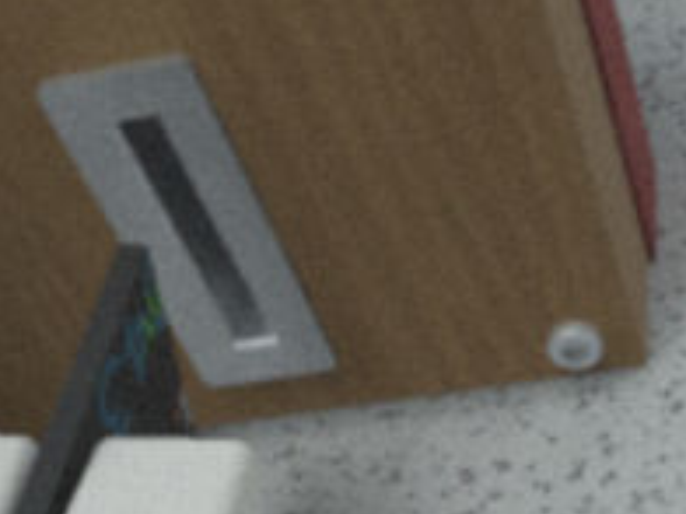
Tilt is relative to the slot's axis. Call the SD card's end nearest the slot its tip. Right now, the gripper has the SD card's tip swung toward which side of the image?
Right

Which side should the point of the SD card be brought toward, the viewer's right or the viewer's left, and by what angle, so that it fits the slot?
The viewer's left, 5°

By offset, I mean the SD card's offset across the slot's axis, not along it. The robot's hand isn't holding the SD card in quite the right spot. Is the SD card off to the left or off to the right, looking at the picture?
It's off to the left.

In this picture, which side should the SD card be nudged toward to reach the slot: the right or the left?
It should be nudged toward the right.

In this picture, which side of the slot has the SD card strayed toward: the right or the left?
It has strayed toward the left.

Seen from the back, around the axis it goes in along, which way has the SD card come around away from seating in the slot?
Clockwise

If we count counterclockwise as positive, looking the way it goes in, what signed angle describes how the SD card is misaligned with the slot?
-14°

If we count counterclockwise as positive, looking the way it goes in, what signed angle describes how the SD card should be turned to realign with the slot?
14°

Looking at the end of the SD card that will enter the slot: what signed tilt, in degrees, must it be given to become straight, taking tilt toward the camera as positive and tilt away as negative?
-3°

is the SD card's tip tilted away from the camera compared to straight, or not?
no

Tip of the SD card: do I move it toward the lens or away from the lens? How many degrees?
Away from the lens, 3°

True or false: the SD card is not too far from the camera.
True

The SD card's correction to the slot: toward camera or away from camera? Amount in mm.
Away from camera, 2.3 mm.
